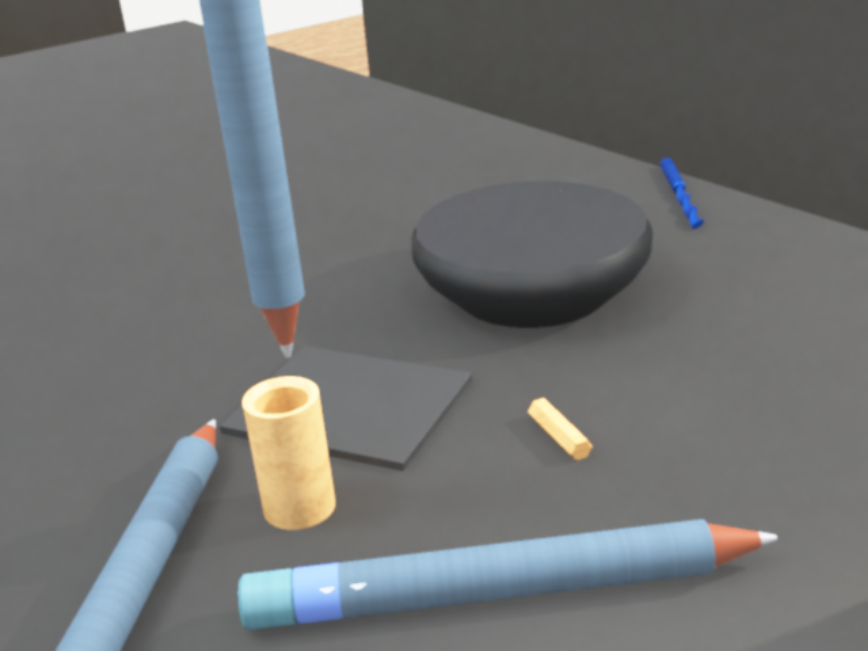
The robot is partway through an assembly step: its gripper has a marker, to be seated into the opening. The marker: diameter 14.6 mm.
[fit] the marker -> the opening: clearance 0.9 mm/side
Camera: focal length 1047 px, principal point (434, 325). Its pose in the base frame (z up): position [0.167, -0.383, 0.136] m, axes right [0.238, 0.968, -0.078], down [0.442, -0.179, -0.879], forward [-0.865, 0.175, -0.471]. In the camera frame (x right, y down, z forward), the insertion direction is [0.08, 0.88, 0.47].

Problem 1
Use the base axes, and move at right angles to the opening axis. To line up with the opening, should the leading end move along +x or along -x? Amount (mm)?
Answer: 3.3 mm -x
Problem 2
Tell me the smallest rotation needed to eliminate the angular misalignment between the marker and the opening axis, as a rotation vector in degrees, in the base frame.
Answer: [0, -1, 0]
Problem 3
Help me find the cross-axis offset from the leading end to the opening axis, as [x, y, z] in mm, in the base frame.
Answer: [-3.3, -4.0, 0.0]
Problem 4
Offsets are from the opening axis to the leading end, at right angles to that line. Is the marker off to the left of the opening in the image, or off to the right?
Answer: It's off to the right.
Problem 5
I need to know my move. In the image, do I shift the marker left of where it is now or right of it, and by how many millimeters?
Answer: Left of it, 4.1 mm
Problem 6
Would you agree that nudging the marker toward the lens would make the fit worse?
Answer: Yes
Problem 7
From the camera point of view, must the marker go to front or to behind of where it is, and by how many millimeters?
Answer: To behind, 3.2 mm
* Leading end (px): (288, 356)
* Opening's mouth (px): (280, 396)
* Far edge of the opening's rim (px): (278, 383)
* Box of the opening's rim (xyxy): [253, 382, 308, 411]
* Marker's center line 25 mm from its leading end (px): (275, 278)
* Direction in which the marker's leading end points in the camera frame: [0.07, 0.87, 0.48]
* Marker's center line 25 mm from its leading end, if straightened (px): (275, 278)
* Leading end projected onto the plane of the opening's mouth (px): (295, 399)
